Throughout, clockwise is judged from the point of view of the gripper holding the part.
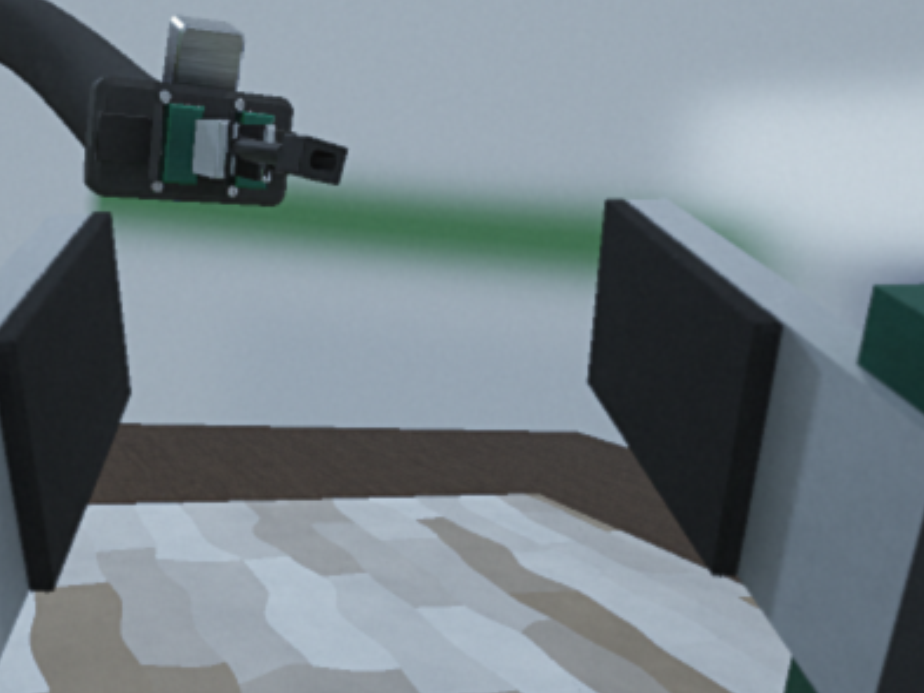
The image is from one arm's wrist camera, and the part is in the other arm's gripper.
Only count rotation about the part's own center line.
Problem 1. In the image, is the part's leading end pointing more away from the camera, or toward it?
Toward

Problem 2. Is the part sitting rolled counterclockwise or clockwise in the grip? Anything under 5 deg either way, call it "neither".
Counterclockwise
